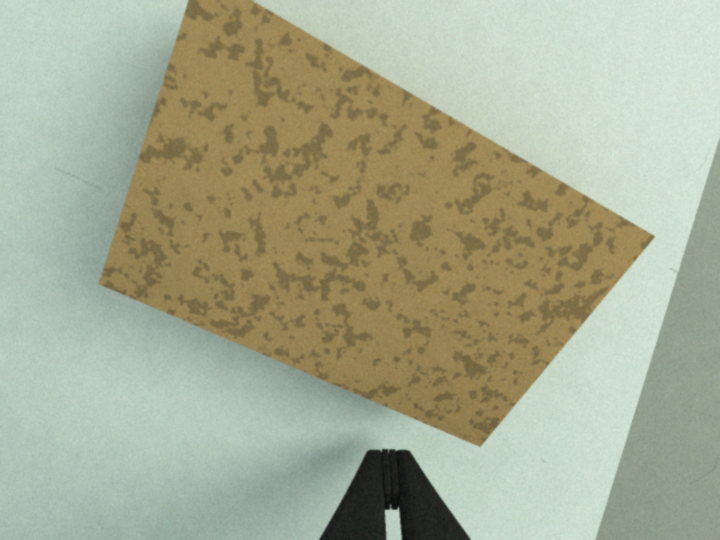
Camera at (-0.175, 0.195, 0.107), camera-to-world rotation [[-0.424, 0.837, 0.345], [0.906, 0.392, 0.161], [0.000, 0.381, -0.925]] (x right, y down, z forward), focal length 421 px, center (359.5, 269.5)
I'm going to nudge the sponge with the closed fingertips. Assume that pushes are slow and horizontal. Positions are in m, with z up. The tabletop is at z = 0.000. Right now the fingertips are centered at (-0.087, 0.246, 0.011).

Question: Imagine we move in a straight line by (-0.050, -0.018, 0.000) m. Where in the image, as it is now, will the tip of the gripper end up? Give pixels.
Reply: (413, 298)

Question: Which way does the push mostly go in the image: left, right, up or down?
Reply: up

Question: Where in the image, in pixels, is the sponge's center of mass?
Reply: (369, 240)

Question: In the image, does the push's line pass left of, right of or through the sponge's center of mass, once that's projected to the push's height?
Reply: Right of it

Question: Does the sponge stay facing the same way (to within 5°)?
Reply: No.
